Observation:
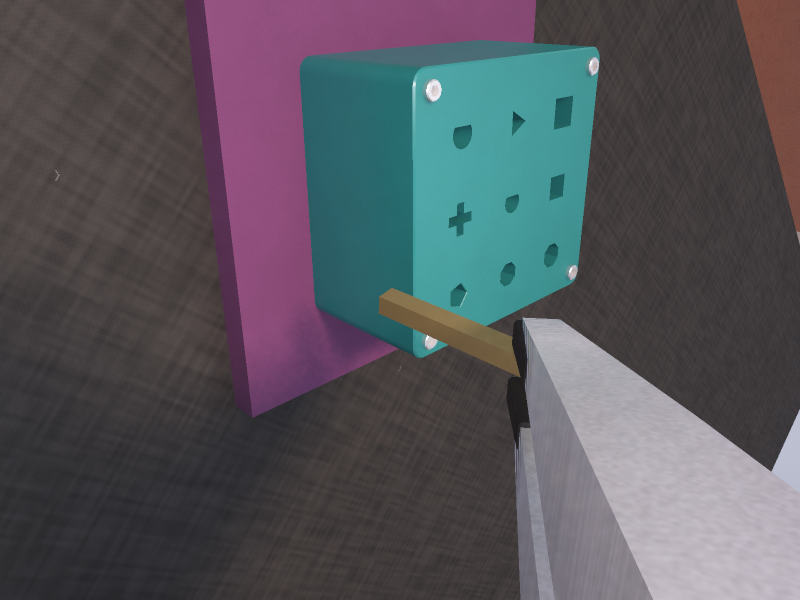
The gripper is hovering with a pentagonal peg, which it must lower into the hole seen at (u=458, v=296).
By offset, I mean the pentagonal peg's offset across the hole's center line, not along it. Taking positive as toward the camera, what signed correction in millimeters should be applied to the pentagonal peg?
-34.8 mm
